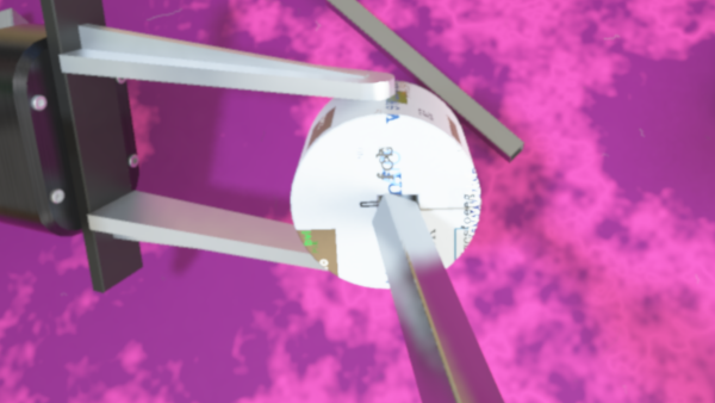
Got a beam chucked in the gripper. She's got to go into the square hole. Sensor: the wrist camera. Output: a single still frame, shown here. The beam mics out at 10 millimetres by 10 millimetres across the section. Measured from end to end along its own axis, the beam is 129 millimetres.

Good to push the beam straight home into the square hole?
No. Swing the beam's tail end 8 degrees to the left, pivoting on its tip. Turn it 25 degrees anticlockwise, as seen from its tail end. Shift the beam 1 mm to the right and 2 mm away from the viewer. Then slide it straight in.
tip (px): [394, 213]
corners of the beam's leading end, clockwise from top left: [384, 191], [418, 202], [403, 234], [370, 223]
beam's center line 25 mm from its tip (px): [409, 255]
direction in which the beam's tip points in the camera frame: [-0.15, -0.34, 0.93]
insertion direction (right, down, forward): [-0.01, -0.34, 0.94]
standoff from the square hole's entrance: 3 mm
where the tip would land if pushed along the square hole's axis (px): [394, 208]
